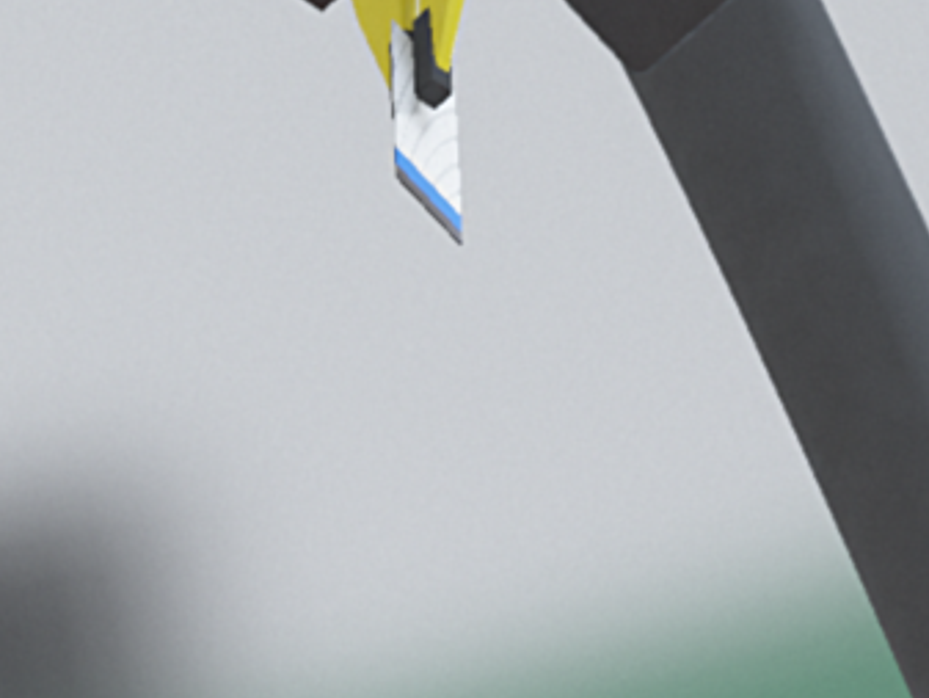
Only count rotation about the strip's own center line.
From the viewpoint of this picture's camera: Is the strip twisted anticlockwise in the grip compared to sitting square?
no
